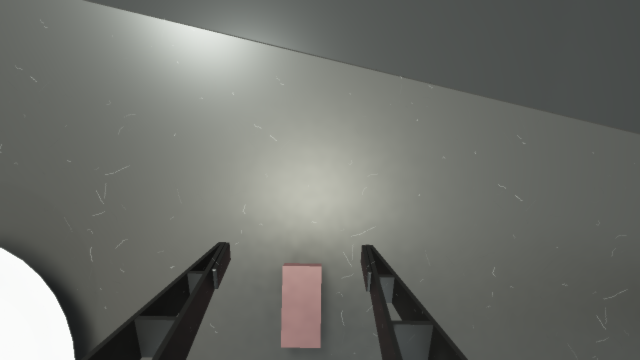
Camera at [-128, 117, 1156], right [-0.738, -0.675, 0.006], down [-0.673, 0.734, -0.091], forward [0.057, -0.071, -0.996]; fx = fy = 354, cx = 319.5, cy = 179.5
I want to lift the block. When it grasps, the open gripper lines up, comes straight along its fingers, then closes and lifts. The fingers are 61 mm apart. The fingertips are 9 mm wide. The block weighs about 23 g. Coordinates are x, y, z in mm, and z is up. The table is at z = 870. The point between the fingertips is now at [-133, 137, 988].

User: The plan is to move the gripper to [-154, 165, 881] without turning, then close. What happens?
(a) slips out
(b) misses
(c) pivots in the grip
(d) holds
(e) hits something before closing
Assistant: d
